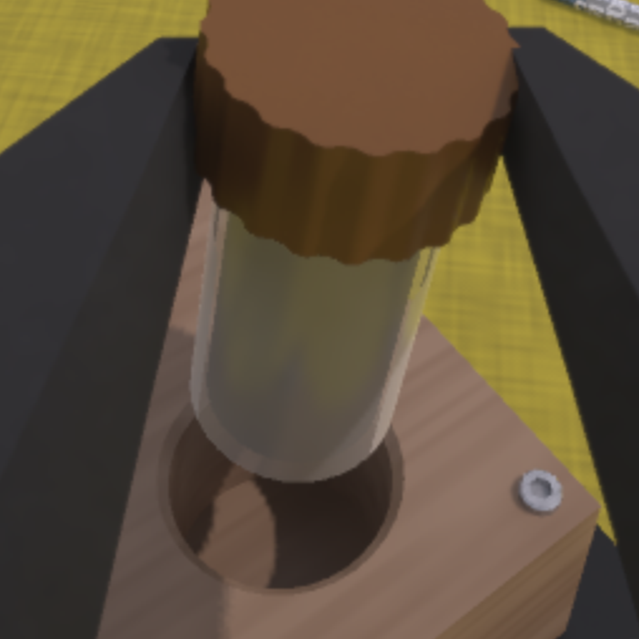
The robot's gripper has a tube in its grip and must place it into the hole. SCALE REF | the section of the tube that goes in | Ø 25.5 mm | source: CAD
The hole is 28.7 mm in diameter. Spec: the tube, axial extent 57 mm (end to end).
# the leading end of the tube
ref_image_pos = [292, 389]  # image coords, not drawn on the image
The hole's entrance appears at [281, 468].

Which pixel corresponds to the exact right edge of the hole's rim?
[392, 469]
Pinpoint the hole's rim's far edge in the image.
[283, 371]
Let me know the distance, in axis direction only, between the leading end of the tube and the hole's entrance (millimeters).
12.2
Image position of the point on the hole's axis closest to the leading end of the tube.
[282, 411]
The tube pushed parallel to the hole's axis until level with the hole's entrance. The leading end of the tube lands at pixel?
[291, 446]
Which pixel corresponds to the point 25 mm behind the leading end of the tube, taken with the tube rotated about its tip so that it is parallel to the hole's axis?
[296, 253]
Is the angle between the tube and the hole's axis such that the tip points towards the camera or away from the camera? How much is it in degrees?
0°
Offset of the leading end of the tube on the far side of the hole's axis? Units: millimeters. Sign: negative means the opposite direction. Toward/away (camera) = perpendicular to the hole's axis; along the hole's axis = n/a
3.1
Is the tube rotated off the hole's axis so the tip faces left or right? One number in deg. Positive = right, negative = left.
-6
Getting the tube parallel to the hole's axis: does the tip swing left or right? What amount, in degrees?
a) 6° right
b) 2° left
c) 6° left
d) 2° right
a
